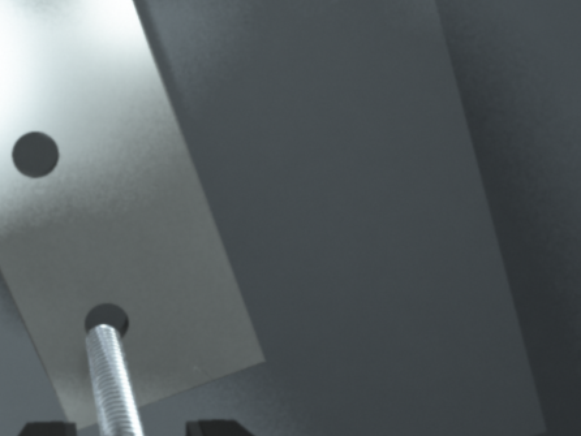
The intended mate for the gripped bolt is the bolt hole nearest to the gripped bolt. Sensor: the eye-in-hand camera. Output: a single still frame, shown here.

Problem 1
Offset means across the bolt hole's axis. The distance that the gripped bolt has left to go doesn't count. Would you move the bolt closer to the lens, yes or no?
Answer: Yes
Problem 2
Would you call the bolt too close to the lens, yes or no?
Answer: No
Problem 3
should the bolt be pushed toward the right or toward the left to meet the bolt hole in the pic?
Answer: toward the right
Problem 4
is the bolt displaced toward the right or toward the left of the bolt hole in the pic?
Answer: toward the left
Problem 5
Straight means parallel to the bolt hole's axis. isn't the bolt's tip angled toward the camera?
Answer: yes
